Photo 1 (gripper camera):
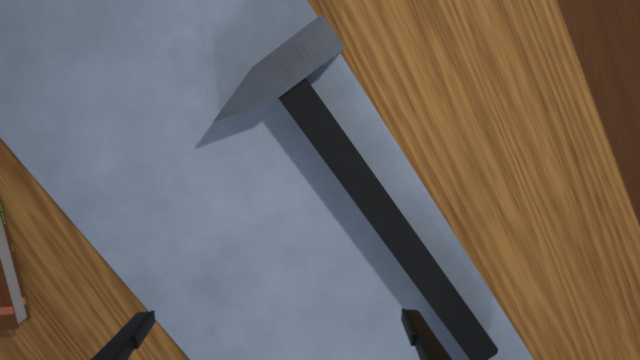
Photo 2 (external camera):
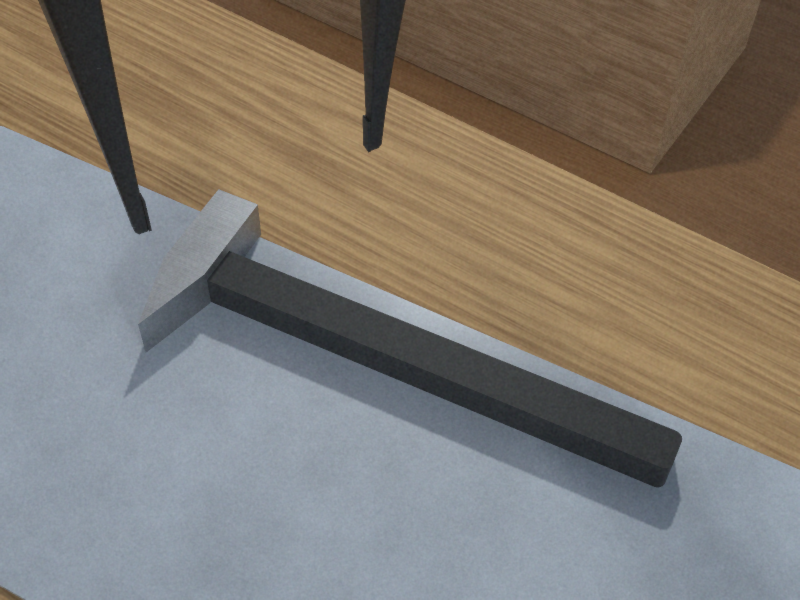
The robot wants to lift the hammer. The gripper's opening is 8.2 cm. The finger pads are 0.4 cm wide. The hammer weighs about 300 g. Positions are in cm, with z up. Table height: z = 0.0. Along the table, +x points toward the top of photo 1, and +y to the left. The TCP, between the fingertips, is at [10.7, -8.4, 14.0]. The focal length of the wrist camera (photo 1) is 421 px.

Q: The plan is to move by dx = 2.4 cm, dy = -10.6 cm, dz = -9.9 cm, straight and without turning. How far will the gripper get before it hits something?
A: All the way

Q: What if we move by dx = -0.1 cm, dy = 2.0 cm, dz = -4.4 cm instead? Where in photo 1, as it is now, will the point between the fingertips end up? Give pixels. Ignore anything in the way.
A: [239, 264]

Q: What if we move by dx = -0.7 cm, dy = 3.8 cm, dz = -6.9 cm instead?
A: [211, 254]
